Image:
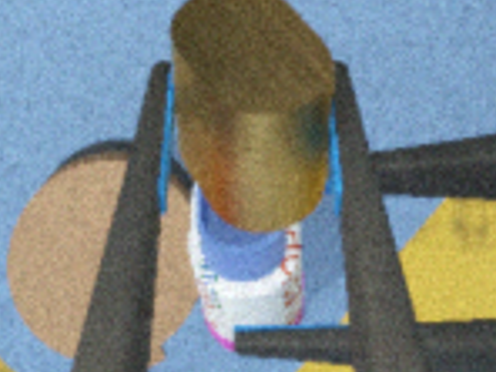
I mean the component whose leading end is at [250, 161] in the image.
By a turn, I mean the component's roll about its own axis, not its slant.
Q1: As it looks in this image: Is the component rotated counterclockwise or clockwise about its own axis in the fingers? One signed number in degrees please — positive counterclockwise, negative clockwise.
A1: 30

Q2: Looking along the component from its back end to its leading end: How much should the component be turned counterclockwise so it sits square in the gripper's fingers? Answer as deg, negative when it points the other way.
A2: -30
